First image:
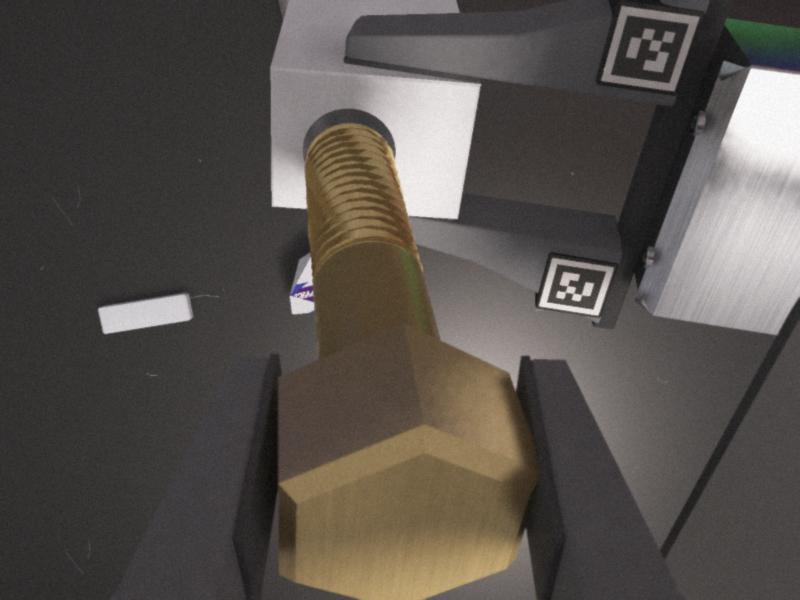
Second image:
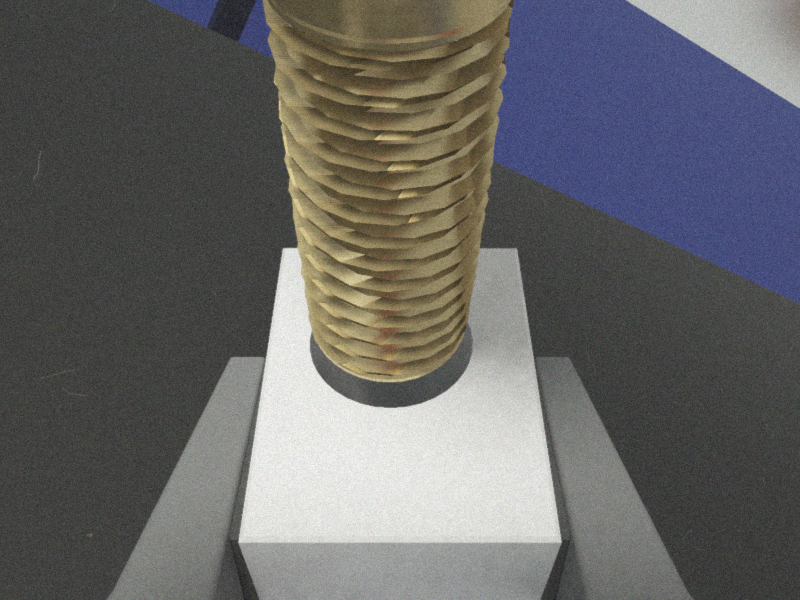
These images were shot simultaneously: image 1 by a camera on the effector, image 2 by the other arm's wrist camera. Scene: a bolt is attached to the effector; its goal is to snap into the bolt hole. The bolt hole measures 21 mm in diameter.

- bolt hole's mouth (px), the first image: (349, 152)
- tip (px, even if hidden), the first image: (348, 162)
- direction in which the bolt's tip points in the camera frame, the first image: [-0.13, -0.62, 0.78]
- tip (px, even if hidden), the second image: (389, 317)
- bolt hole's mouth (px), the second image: (391, 339)
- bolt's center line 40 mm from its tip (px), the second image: (388, 34)
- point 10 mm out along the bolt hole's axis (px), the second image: (390, 286)
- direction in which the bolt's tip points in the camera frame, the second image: [-0.01, 0.60, 0.80]
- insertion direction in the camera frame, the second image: [0.00, 0.67, 0.74]
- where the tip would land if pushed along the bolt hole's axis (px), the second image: (389, 339)
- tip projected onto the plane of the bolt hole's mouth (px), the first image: (349, 153)
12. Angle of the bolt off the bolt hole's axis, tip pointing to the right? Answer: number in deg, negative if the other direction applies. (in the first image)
-6
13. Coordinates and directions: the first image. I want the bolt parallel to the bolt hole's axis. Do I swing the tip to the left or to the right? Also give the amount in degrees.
right, 6°
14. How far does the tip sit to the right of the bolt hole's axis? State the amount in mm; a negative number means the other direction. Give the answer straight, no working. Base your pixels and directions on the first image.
0
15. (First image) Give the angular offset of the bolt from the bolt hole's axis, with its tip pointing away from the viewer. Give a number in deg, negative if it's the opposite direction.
1
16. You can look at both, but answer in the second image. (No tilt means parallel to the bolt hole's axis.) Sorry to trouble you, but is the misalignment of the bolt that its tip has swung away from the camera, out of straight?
Yes
